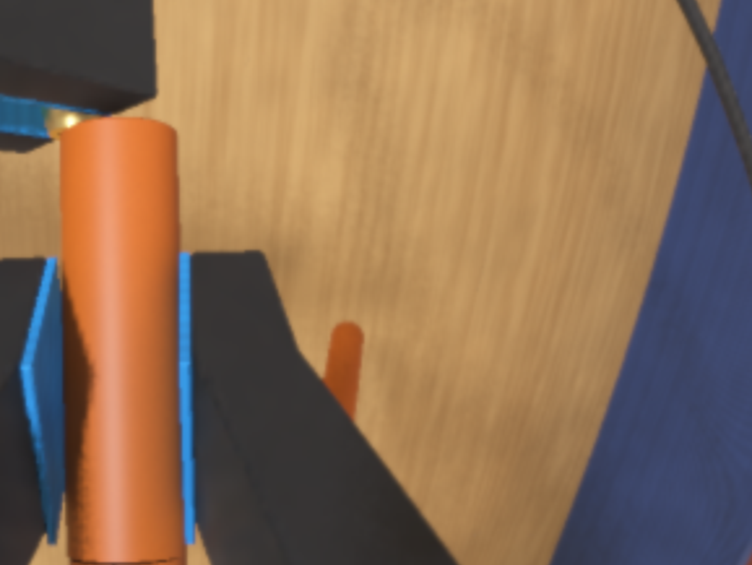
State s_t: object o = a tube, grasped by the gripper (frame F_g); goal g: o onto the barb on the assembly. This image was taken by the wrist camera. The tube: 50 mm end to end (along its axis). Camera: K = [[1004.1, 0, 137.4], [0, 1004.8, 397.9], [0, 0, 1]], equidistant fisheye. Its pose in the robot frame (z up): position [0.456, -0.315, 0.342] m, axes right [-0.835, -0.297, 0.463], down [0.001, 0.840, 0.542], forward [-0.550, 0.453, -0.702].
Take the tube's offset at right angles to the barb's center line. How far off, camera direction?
5.1 mm too close to the camera.

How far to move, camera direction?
5.1 mm away from the camera.

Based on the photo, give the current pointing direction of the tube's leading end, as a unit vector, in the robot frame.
[0.00, -0.82, -0.57]

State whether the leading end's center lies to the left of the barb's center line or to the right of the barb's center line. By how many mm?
5.1 mm right

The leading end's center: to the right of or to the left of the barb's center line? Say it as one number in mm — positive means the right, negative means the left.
5.1

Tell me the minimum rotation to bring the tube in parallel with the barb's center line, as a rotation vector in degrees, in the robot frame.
[0, 0, 0]

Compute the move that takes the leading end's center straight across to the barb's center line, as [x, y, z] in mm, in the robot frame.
[1.7, 4.0, -5.8]

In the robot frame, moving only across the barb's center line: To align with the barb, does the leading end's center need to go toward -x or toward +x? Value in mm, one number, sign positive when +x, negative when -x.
1.7
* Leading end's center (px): (118, 133)
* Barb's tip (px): (77, 134)
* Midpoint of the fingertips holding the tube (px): (124, 341)
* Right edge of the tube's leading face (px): (177, 133)
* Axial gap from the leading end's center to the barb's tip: 1.5 mm
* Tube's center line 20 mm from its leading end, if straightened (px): (121, 298)
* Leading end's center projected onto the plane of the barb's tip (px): (118, 121)
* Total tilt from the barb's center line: 0°
